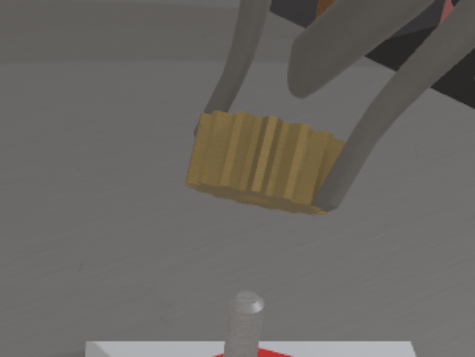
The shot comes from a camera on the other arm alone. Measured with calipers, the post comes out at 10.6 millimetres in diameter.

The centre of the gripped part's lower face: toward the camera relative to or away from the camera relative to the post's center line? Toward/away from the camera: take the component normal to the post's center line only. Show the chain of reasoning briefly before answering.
Bottom at [254, 199], post at [247, 297]
Gap along the axis ≈ 34.8 mm
Pushed straight on, it lands at [242, 307]
Its miss has a component of 10.4 px toward the camera
Scale that way ≈ 2.03 px/mm
Offset = 10.4 / 2.03 = 5.1 mm
Final answer: toward
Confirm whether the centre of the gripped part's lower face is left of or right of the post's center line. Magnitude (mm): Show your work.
Bottom at [254, 199], post at [247, 297]
Gap along the axis ≈ 34.8 mm
Pushed straight on, it lands at [242, 307]
Its miss has a component of 4.0 px left
Scale that way ≈ 3.41 px/mm
Offset = 4.0 / 3.41 = 1.2 mm
Final answer: 1.2 mm left
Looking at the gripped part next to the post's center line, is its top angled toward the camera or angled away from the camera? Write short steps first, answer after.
If it were straight, the gripped part would be seen about 61° from end-on
It's seen about 95° from end-on
Its top leans 95 - 61 = 34° away from the camera, so its bottom points toward the camera
Final answer: away
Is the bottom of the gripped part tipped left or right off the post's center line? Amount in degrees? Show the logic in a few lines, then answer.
Bottom at [254, 199]
10 mm back along its center line: [264, 159]
If it were straight, that would be at [259, 163]
The difference has a component of 4.9 px right
At about 3.96 px/mm, that's 4.9 / 3.96 = 1.2 mm
Its top leans asin(1.2 / 10) = 7° that way, so its bottom points left
Final answer: 7° left
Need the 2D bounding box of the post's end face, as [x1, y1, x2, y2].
[235, 291, 258, 304]
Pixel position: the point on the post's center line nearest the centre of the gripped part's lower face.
[260, 190]
